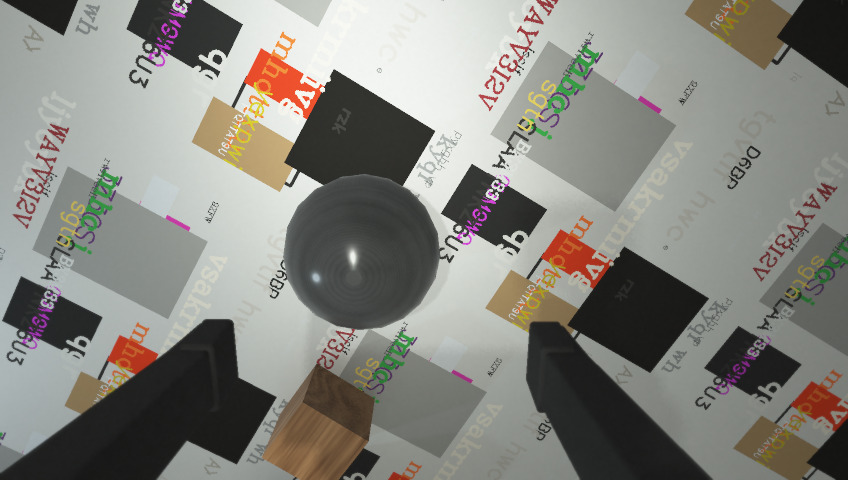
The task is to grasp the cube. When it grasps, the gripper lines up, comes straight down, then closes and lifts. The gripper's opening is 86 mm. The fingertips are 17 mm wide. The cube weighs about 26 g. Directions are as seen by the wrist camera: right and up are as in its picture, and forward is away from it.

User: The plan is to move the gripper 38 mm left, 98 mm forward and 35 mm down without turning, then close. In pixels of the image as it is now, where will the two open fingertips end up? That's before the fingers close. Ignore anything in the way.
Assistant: (226, 383) and (407, 384)

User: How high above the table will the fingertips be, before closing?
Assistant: 18 mm

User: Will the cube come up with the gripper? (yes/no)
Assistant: no
